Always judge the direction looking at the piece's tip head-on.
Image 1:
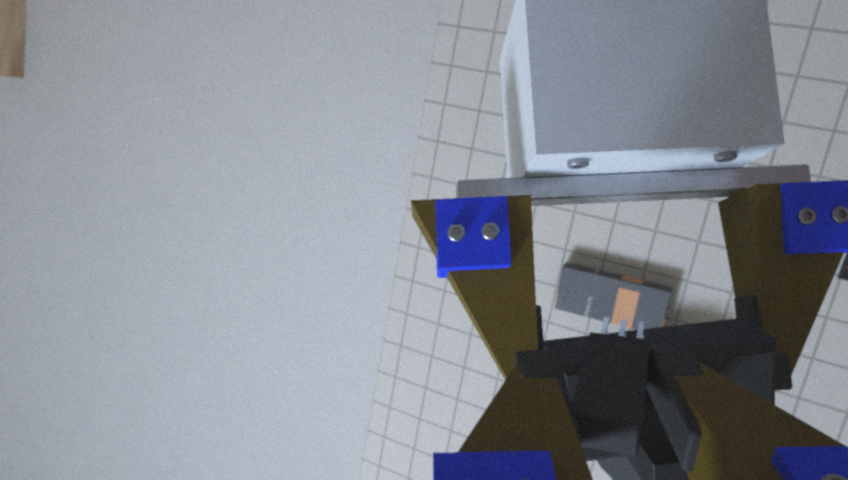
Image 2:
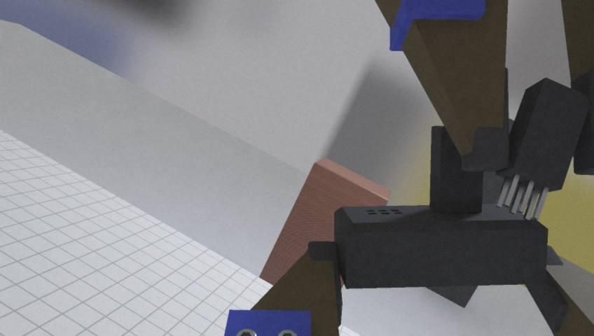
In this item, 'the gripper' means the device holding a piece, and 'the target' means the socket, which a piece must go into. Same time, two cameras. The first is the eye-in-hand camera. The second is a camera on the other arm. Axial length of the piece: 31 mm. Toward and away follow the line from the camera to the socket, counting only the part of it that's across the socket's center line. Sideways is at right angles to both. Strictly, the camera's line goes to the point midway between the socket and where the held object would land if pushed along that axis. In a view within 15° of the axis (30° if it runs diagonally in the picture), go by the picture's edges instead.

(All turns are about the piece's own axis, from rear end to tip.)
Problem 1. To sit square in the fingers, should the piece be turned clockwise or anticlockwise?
Anticlockwise
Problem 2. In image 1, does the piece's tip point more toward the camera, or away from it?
Away
